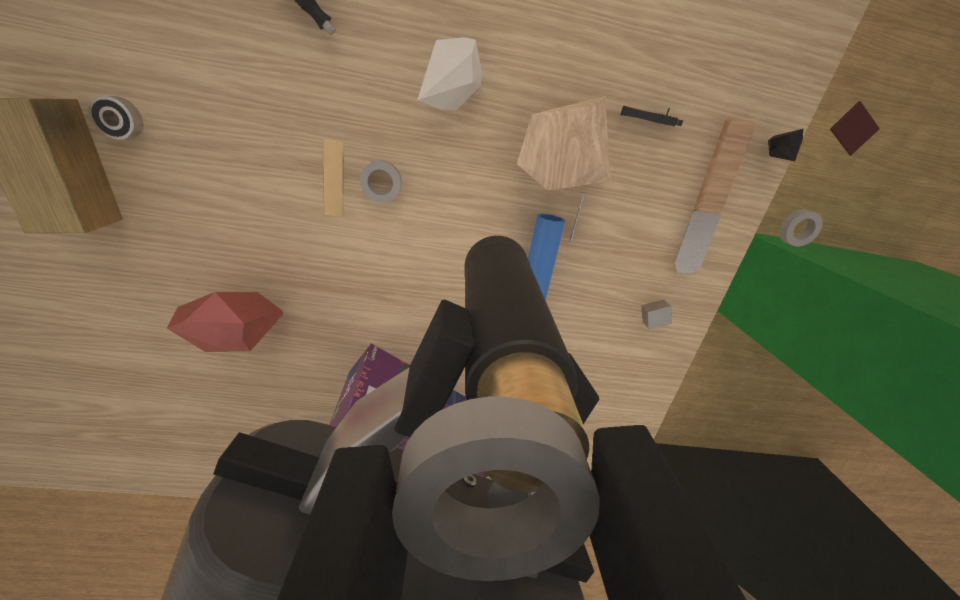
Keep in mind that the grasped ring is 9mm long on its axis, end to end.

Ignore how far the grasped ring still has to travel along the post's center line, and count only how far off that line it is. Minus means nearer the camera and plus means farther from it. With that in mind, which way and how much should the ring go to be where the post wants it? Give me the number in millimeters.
-1.0 mm

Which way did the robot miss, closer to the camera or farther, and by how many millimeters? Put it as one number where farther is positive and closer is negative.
+1.0 mm

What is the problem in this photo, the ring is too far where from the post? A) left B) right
A

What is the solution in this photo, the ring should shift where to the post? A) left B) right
B

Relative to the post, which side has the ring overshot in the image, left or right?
Left
